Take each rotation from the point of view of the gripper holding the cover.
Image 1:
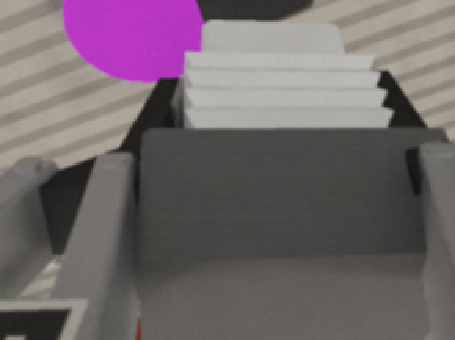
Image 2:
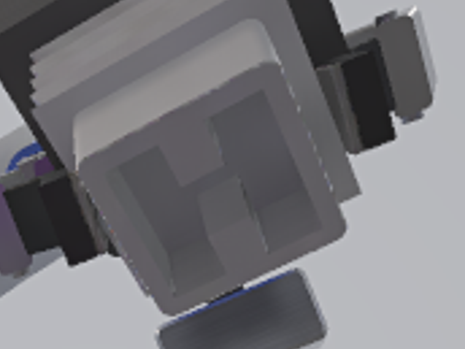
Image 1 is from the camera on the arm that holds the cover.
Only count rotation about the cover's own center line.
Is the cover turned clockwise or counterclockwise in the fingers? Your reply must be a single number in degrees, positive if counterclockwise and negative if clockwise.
-9
